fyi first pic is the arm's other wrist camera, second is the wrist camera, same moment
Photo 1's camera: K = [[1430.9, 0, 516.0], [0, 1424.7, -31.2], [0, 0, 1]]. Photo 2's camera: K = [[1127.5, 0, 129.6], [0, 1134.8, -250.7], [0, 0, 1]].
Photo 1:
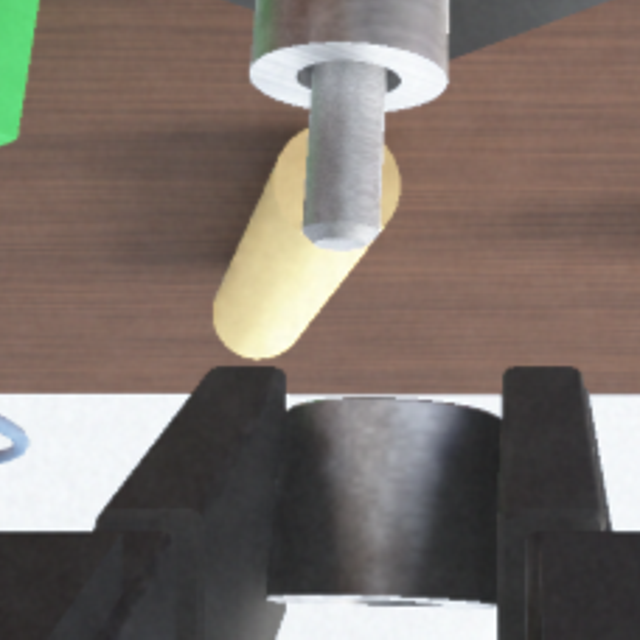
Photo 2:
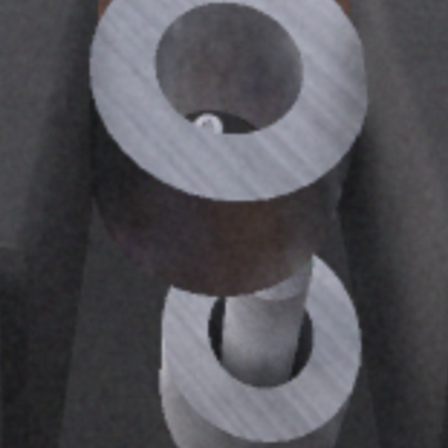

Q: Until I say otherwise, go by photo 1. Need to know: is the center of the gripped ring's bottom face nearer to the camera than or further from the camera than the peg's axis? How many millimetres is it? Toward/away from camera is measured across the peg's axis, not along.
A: Nearer, 2.1 mm
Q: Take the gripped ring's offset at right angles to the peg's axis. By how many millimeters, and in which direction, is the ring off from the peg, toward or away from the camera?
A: 2.1 mm toward the camera
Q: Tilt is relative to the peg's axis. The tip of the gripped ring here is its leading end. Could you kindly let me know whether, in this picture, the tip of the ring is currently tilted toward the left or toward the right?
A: The tip is tilted toward the right.
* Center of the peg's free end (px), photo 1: (340, 244)
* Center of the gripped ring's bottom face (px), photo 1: (394, 416)
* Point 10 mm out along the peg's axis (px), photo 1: (334, 340)
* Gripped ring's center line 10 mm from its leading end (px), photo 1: (387, 523)
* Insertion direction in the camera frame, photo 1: [0.00, -0.90, 0.43]
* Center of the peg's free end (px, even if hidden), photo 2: (273, 252)
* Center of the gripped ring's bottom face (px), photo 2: (214, 170)
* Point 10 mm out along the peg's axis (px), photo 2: (280, 202)
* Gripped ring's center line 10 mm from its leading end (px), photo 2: (222, 111)
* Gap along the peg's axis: 17.8 mm
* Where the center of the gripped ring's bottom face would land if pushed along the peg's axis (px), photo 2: (207, 262)
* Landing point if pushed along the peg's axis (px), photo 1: (400, 241)
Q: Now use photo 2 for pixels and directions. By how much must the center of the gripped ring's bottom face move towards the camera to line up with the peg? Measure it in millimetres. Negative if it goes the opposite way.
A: -2.2
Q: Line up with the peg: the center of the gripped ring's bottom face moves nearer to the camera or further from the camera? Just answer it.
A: Further
